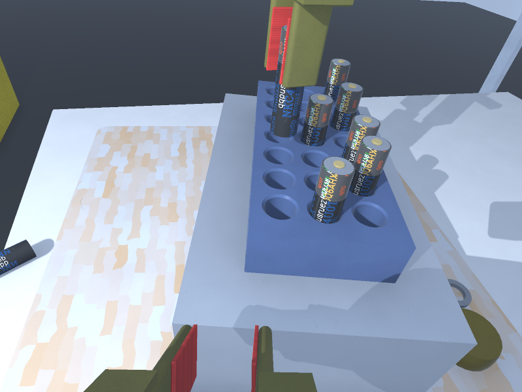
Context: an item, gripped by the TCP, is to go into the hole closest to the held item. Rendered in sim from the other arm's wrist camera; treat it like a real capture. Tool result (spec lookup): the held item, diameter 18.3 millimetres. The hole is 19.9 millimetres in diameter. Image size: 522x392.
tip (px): [283, 131]
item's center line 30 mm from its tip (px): [289, 88]
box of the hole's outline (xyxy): [265, 147, 292, 163]
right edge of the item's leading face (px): [296, 133]
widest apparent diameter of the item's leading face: 27 px
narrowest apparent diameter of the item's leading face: 12 px
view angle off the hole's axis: 56 deg
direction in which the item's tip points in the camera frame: [-0.08, 0.78, 0.62]
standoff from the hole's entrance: 20.1 mm
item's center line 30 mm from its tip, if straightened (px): [289, 89]
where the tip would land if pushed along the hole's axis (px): [279, 155]
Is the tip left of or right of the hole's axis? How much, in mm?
right, 0.7 mm
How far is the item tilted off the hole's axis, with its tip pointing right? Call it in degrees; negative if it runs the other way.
+1
